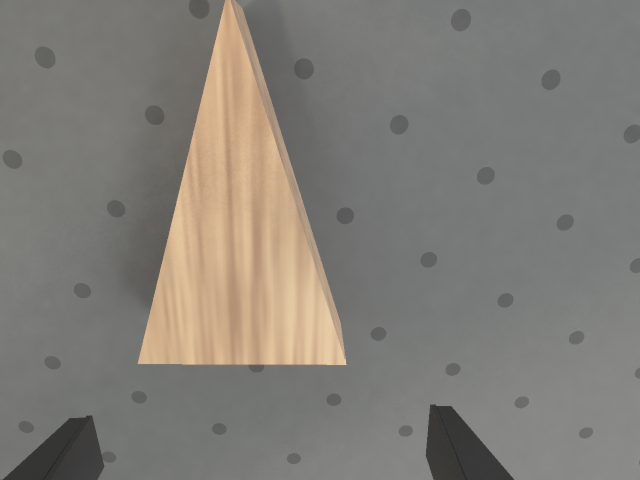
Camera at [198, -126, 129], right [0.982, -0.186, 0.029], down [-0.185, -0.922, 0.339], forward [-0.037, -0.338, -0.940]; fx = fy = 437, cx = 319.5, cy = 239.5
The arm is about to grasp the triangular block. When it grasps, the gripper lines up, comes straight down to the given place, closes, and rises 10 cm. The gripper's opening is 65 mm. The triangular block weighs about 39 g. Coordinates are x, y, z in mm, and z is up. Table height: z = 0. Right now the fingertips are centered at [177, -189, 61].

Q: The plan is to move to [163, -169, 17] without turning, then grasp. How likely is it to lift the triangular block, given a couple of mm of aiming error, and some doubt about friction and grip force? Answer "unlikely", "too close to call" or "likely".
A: too close to call

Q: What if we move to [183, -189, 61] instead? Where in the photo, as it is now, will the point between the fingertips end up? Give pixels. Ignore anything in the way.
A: [292, 430]

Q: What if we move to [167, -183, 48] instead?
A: [217, 377]

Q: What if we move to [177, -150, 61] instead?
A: [210, 254]

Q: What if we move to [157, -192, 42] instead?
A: [194, 401]

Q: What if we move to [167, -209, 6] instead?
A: [264, 361]

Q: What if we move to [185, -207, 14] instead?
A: [315, 361]
